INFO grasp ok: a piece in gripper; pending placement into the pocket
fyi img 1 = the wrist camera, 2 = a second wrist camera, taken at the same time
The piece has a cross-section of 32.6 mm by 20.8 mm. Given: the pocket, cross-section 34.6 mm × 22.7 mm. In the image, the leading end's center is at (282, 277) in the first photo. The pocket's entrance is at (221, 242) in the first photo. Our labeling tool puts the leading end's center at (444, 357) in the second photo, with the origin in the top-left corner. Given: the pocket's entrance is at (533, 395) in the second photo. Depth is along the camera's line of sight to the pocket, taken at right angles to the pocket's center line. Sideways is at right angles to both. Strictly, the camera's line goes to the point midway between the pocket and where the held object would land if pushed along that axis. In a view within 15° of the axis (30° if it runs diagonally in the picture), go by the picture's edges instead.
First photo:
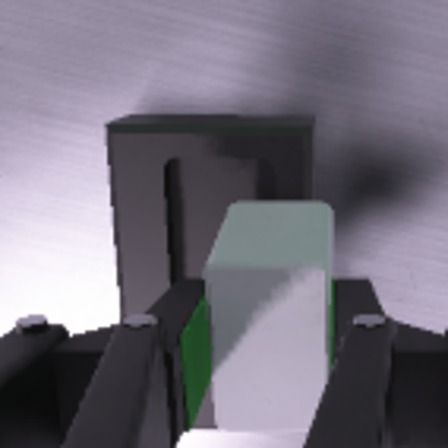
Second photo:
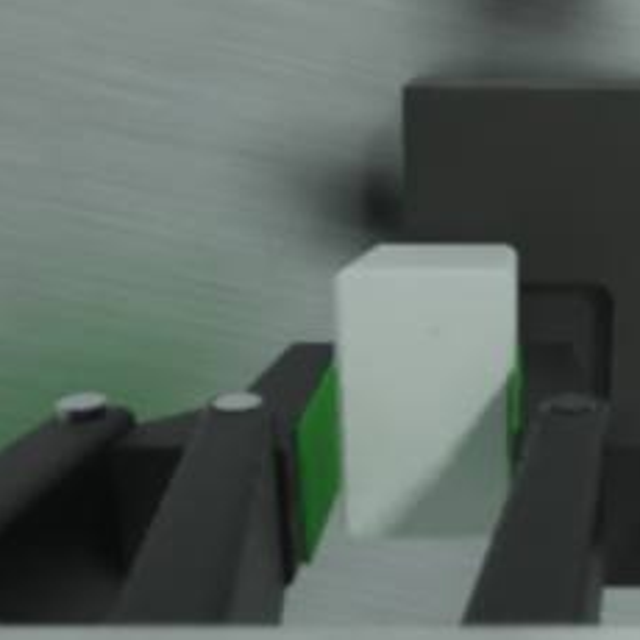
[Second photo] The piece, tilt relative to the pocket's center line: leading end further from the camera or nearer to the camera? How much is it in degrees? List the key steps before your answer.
Leading end at (444, 357)
30 mm back along its center line: (427, 403)
If it were straight, that would be at (427, 431)
The difference has a component of 27.2 px nearer to the camera
At about 7.85 px/mm, that's 27.2 / 7.85 = 3.5 mm
Its rear end leans asin(3.5 / 30) = 7° that way, so its leading end points further from the camera
Answer: further, 7 deg

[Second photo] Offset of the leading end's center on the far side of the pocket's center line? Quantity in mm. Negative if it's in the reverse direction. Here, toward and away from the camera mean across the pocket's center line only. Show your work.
The second photo: leading end at (444, 357), pocket at (533, 395)
The first photo: leading end at (282, 277), pocket at (221, 242)
Let g be the gap along the axis, d the offset away from the second photo's camera, and s the offset to the right in the second photo
s ≈ -13.5 mm
In the second photo it looks -5.6 mm out along the axis: 0.32 g + 0.94 d + 0.11 s = -5.6
In the first photo it looks -0.2 mm out along the axis: 0.28 g - 0.87 d + 0.42 s = -0.2
Solving: g = 2.9 mm, d = -5.4 mm
Answer: -5.4

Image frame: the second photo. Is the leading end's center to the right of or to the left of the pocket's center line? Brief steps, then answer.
Leading end at (444, 357), pocket at (533, 395)
Gap along the axis ≈ 2.8 mm
Pushed straight in, it lands at (446, 352)
Its miss has a component of 91.2 px to the left
Scale that way ≈ 6.78 px/mm
Offset = 91.2 / 6.78 = 13.5 mm
Answer: left

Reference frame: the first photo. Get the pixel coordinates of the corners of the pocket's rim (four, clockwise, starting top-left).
(162, 157), (275, 158), (277, 321), (171, 320)

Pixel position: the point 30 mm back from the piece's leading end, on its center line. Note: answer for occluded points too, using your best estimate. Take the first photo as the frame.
(271, 344)

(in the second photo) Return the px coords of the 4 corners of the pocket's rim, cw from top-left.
(456, 281), (614, 283), (605, 503), (457, 501)

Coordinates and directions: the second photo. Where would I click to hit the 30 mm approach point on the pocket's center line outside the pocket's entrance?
(534, 474)

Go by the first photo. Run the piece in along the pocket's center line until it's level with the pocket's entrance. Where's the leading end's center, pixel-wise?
(283, 273)
